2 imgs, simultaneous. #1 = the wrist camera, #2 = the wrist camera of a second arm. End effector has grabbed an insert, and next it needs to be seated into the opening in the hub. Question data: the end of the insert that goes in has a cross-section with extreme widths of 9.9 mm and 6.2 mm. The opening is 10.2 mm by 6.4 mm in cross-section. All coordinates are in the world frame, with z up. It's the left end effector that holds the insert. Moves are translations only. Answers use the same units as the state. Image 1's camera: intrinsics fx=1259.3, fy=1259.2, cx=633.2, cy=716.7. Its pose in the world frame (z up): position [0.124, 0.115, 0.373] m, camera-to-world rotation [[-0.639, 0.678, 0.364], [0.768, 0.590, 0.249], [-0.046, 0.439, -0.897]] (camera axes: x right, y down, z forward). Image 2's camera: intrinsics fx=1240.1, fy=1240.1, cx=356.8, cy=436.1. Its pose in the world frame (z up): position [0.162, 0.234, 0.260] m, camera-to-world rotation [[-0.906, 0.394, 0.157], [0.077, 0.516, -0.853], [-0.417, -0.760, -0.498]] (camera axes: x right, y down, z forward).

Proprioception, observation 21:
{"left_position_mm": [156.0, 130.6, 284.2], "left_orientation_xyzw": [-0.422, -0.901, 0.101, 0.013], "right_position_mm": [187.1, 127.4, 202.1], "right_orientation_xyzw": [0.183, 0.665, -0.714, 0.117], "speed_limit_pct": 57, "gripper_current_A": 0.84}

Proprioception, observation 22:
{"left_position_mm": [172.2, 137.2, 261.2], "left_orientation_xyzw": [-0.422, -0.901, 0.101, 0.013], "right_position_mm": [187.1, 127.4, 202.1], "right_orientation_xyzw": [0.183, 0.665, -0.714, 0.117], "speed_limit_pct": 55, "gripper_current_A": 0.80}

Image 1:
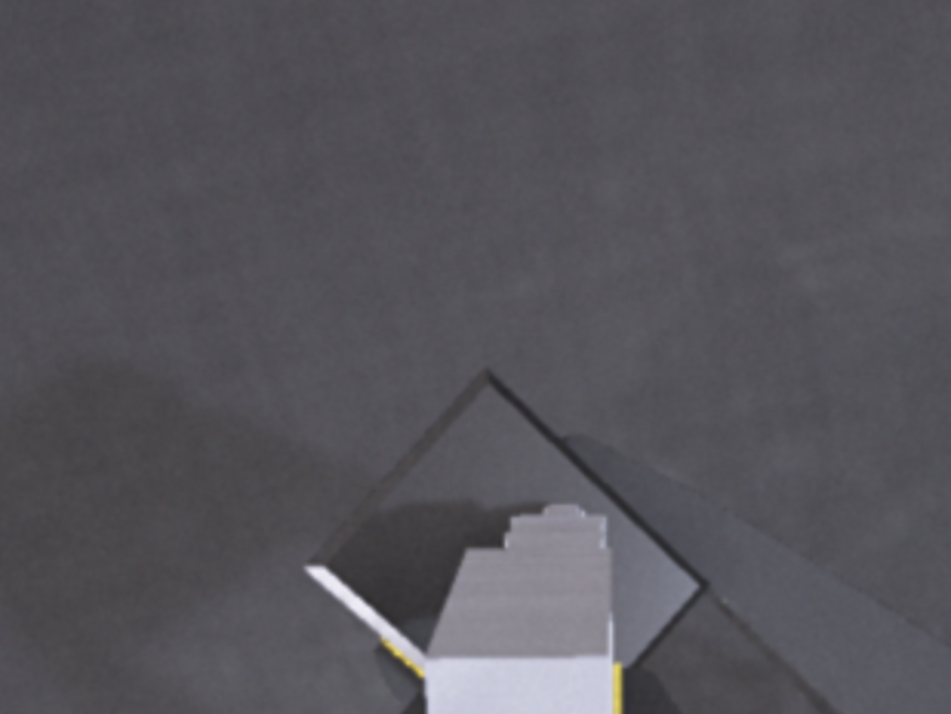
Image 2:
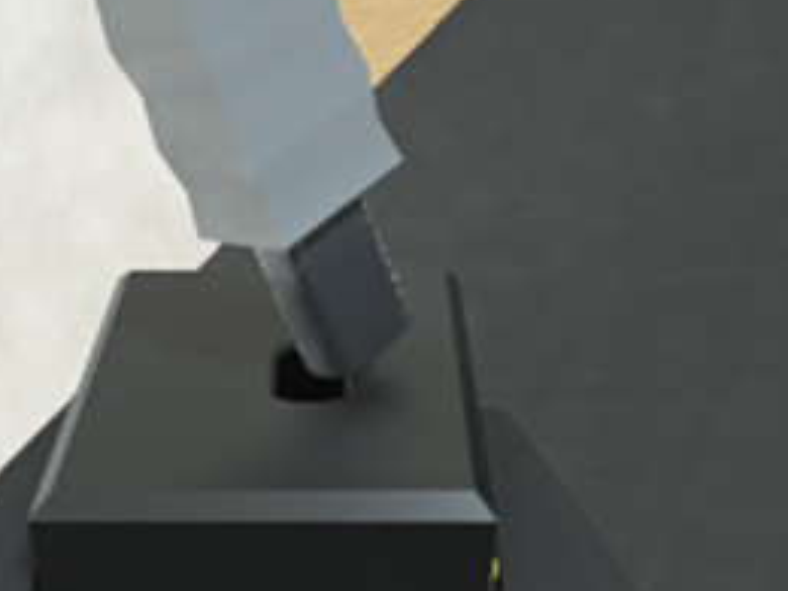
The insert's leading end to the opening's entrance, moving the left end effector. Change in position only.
[5.1, -0.2, -0.3]

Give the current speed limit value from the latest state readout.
55%
